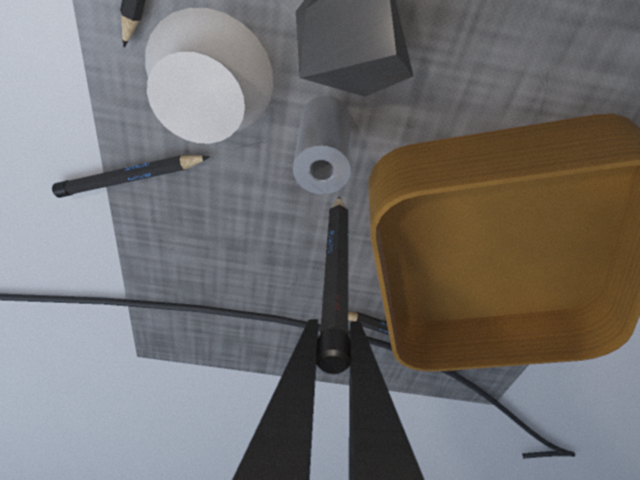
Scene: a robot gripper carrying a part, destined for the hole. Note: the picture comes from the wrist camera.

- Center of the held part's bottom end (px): (339, 197)
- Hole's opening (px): (321, 171)
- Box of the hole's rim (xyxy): [309, 160, 333, 180]
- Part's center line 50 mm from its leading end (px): (336, 263)
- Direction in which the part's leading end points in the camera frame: [0.05, -0.53, 0.85]
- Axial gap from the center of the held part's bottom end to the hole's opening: 3.1 mm
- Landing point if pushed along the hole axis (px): (339, 193)
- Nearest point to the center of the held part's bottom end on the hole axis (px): (321, 175)
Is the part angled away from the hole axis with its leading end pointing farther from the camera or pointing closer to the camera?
Farther
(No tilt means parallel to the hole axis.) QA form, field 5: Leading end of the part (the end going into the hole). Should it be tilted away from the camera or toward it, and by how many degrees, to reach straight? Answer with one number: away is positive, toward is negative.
-10°
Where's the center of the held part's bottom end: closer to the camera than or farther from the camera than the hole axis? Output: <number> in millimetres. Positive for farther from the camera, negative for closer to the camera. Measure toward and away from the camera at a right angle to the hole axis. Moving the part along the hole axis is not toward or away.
11.1
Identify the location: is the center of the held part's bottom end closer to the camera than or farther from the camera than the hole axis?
Farther
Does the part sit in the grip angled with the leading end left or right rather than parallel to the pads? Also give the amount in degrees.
0 degrees
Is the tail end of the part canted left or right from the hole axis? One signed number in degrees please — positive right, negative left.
0
